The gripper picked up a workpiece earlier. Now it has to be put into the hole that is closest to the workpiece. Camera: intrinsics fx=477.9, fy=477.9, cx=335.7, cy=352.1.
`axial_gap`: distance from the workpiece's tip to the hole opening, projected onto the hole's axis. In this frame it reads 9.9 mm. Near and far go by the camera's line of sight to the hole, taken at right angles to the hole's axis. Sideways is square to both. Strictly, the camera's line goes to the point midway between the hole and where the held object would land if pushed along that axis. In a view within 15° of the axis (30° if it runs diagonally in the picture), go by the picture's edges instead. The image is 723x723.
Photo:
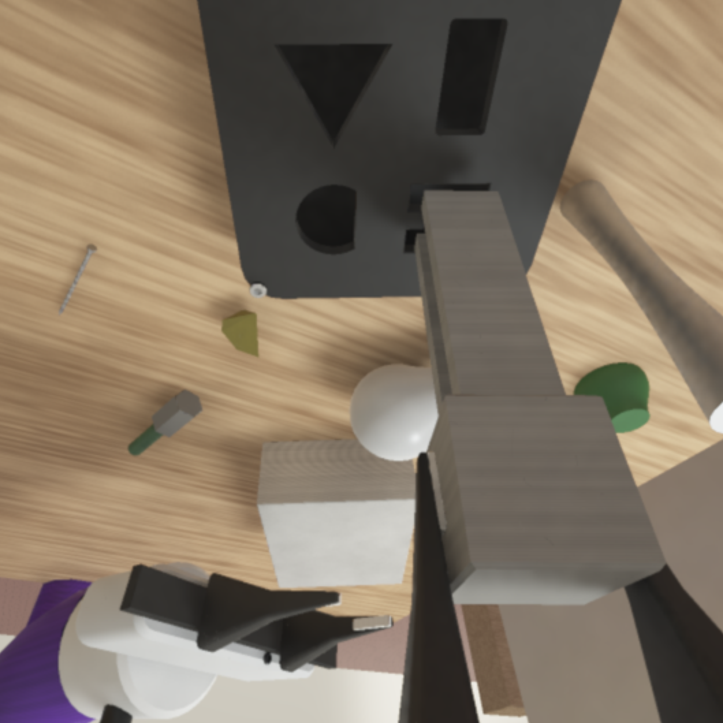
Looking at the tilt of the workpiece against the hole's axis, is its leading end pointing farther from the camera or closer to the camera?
closer
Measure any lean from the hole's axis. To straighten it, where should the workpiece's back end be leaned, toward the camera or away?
It should be leaned toward the camera.
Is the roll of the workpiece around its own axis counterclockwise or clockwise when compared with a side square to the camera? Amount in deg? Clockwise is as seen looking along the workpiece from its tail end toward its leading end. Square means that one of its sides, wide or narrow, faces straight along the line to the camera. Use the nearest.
clockwise, 21°
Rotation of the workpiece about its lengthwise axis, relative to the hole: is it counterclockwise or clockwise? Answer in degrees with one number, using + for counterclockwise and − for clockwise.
0
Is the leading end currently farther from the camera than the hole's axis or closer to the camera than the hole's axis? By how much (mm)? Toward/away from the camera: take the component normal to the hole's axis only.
closer, 4 mm
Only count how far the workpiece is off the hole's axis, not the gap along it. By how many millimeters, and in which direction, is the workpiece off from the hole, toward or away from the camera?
4 mm toward the camera
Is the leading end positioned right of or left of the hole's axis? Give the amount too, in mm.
right, 3 mm
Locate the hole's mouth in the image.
(444, 220)
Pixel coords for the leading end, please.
(453, 221)
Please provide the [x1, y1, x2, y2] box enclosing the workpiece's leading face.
[415, 190, 496, 248]
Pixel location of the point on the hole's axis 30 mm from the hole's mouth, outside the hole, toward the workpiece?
(462, 267)
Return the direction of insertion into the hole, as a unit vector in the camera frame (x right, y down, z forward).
[-0.03, -0.70, 0.72]
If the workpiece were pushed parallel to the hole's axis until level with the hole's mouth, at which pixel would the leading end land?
(448, 207)
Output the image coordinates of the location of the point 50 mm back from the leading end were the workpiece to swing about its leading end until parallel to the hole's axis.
(492, 317)
